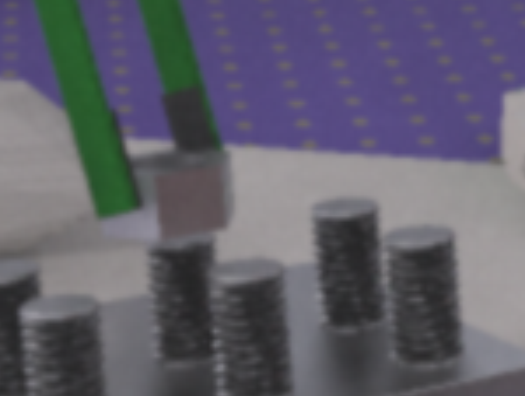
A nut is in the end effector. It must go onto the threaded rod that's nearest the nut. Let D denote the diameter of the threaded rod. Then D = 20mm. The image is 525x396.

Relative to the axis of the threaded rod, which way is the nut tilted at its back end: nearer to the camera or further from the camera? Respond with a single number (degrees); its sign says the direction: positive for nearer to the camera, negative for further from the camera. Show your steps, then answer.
If it were straight, the nut would be seen about 77° from end-on
It's seen about 78° from end-on
Its back end leans 78 - 77 = 1° further from the camera, so its leading end points nearer to the camera
Final answer: -1

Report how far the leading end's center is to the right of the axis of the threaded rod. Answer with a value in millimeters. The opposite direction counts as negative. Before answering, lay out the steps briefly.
Leading end at [170, 225], threaded rod at [179, 235]
Gap along the axis ≈ 6.6 mm
Pushed straight on, it lands at [172, 250]
Its miss has a component of 8.3 px to the left
Scale that way ≈ 3.8 px/mm
Offset = 8.3 / 3.8 = 2.2 mm
Final answer: -2.2

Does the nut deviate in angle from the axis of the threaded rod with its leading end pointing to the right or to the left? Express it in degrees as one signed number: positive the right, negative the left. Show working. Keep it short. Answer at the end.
Leading end at [170, 225]
10 mm back along its center line: [167, 187]
If it were straight, that would be at [167, 187]
The difference has a component of 0.0 px to the right
At about 3.86 px/mm, that's 0.0 / 3.86 = 0.0 mm
Its back end leans asin(0.0 / 10) = 0° that way
Final answer: 0
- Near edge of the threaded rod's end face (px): [180, 243]
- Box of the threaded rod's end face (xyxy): [145, 227, 213, 244]
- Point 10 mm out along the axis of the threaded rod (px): [176, 199]
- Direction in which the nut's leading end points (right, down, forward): [0.07, 0.99, 0.12]
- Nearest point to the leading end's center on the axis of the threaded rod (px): [177, 211]
